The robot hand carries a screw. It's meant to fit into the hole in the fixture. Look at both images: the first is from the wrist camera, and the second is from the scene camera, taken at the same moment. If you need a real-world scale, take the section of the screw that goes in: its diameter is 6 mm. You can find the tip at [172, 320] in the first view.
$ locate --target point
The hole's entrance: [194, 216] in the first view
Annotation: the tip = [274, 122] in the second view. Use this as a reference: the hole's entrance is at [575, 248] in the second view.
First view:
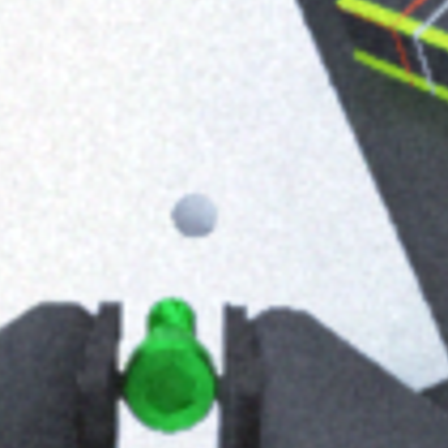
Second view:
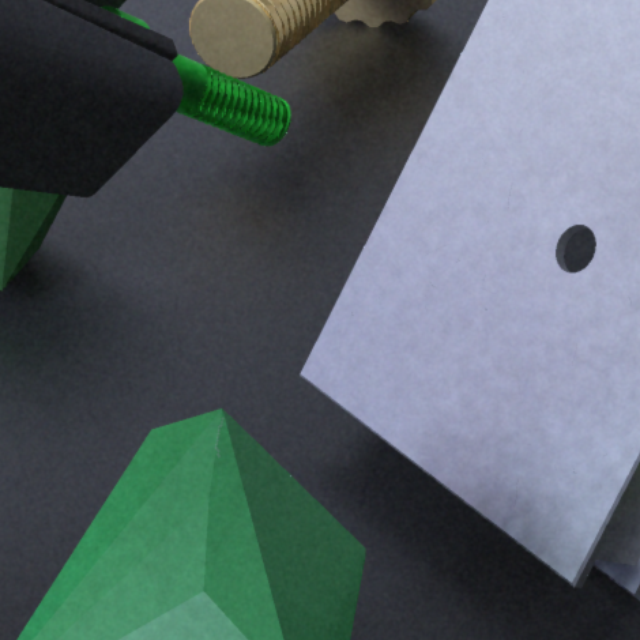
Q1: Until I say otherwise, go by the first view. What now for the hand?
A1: Shift the screw 2.9 mm to the right and 1.6 mm toward the top of the picture. Then slide it straight in.

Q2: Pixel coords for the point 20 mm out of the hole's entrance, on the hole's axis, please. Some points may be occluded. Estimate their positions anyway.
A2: [195, 243]

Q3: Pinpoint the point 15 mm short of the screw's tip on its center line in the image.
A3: [170, 359]

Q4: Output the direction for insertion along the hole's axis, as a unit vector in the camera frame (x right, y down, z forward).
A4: [-0.01, -0.27, 0.96]

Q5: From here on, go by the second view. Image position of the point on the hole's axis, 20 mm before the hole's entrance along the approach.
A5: [485, 211]

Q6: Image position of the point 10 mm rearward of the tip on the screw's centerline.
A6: [205, 94]

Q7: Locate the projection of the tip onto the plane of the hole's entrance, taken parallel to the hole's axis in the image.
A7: [559, 240]

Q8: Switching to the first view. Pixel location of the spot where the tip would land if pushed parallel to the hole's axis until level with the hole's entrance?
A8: [175, 226]

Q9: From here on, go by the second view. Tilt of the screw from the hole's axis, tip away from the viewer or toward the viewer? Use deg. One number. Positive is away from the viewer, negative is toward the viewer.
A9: 0
